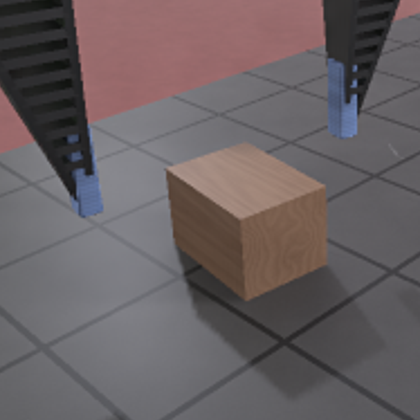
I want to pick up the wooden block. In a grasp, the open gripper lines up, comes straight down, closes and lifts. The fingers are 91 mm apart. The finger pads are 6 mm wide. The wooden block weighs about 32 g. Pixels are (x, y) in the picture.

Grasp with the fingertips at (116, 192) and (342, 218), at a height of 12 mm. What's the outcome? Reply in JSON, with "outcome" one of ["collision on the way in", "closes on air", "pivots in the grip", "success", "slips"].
{"outcome": "slips"}
